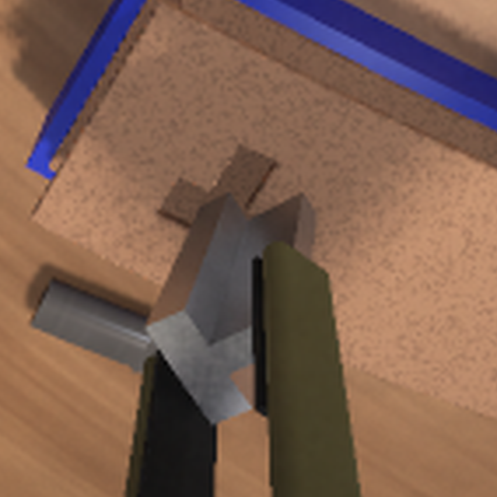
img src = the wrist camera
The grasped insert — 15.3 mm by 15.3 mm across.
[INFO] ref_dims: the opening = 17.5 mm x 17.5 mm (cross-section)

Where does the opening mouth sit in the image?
(231,197)
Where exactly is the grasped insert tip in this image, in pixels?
(267,225)
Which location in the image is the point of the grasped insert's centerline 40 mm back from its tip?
(239,335)
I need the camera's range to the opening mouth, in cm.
17.1 cm
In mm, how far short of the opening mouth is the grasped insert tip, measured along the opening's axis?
4.3 mm
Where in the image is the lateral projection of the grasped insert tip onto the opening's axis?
(231,210)
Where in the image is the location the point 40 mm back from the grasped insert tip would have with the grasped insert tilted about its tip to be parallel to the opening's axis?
(279,377)
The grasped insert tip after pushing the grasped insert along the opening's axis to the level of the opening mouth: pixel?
(266,212)
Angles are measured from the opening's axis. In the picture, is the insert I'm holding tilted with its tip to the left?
No
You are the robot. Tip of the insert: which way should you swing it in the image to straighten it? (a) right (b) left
b
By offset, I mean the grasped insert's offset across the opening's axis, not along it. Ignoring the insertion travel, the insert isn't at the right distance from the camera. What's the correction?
Bring it closer to the camera.
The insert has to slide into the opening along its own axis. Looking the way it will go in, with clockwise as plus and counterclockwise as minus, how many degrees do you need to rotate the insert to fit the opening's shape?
-29°
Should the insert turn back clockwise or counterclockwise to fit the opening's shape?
counterclockwise
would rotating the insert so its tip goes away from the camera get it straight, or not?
no
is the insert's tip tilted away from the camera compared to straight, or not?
yes
